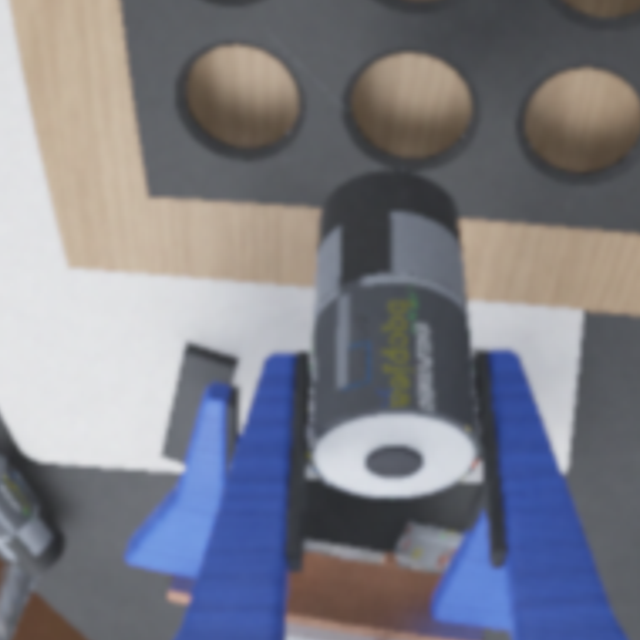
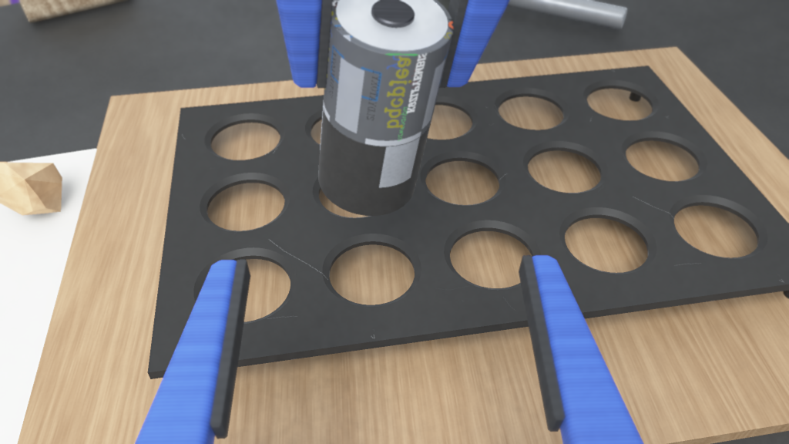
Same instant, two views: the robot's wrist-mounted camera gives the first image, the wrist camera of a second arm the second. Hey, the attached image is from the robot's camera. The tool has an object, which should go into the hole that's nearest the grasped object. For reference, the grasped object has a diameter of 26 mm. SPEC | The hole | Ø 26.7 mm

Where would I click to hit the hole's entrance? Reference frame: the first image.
(410, 112)
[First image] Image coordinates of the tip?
(389, 222)
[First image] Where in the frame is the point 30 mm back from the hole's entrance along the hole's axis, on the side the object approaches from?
(398, 185)
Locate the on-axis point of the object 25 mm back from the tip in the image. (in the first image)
(391, 327)
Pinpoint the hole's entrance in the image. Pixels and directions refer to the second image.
(371, 268)
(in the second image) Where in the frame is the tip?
(367, 179)
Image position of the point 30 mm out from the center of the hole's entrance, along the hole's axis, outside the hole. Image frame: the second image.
(369, 194)
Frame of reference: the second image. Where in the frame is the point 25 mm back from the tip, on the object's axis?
(378, 107)
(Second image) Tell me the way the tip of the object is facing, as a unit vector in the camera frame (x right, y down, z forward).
[-0.14, 0.63, 0.77]
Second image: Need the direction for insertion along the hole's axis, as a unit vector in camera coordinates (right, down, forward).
[0.00, 0.73, 0.68]
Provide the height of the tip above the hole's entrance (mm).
38
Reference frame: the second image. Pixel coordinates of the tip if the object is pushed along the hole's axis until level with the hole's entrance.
(370, 275)
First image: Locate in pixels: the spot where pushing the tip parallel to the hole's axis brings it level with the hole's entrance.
(406, 124)
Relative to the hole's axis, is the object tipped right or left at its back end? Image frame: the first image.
right
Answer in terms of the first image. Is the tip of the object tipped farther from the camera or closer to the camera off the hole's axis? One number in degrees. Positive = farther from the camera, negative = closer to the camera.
-8
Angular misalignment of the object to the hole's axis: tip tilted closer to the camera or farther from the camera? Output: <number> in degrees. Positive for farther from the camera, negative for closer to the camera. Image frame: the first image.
-8
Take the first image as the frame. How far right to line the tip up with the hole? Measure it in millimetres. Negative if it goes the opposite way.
0
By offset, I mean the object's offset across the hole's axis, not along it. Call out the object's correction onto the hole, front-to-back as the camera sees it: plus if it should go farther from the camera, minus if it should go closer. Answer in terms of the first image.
-3 mm
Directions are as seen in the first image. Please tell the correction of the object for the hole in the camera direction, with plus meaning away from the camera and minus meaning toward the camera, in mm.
-3 mm
